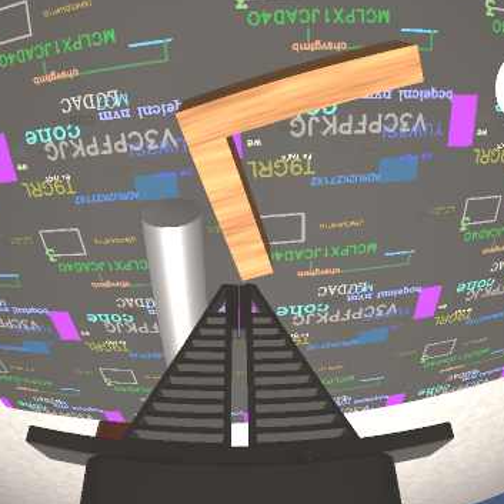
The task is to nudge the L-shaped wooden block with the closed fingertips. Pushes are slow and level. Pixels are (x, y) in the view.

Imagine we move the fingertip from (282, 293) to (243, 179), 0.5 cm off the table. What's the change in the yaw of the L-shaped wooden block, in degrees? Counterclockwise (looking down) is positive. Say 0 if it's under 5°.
-14
